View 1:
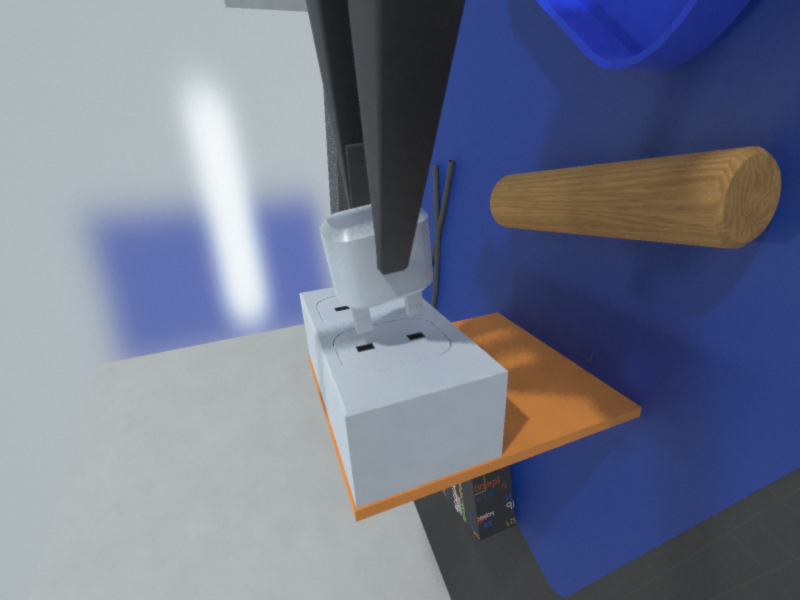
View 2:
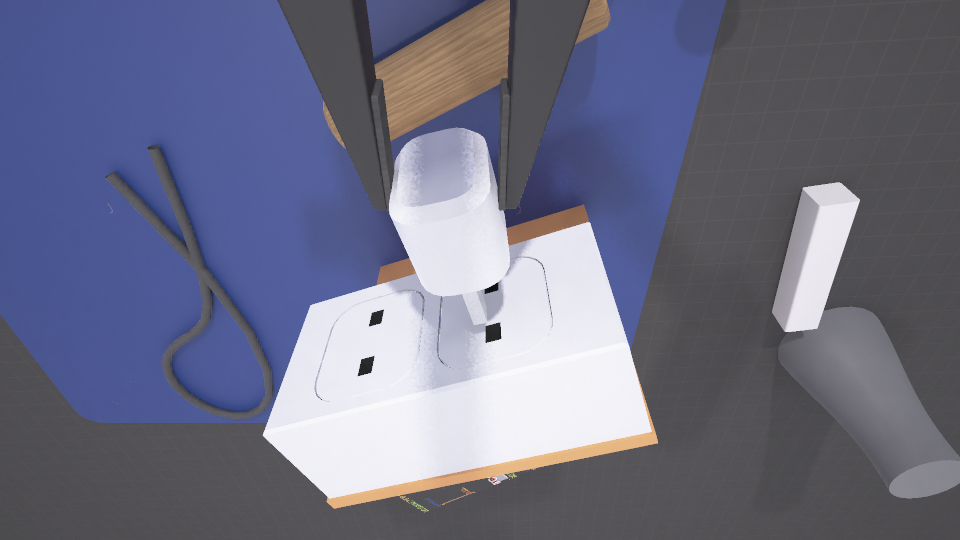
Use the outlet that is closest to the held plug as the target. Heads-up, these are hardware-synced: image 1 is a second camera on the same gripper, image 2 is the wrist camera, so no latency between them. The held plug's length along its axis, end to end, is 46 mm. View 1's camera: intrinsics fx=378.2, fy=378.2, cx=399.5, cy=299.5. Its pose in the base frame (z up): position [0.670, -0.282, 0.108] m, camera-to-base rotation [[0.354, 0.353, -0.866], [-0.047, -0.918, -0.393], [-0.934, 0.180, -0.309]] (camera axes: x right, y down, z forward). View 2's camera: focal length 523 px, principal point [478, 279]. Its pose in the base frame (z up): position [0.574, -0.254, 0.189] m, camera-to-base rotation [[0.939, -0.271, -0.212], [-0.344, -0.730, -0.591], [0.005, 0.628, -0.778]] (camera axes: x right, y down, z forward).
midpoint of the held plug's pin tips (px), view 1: [390, 322]
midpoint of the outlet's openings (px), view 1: [391, 341]
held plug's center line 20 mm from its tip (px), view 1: [383, 279]
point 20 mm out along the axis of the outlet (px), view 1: [388, 296]
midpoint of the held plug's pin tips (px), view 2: [478, 289]
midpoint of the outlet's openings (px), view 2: [492, 307]
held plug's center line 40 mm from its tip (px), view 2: [442, 184]
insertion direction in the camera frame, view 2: [0.34, 0.73, 0.59]
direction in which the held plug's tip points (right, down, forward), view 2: [0.23, 0.67, 0.70]
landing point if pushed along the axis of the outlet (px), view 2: [487, 307]
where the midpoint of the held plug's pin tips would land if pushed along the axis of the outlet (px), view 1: [391, 339]
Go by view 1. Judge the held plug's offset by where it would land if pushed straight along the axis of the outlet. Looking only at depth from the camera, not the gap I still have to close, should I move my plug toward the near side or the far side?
Toward the near side.
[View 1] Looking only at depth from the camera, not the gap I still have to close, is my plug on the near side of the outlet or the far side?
It's on the far side.
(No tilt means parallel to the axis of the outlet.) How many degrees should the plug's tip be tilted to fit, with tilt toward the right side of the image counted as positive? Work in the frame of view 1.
-5°
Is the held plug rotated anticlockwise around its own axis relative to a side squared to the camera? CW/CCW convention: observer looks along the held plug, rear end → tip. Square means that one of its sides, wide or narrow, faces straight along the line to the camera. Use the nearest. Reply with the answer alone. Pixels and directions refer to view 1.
yes
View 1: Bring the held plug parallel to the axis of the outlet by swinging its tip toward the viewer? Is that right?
yes
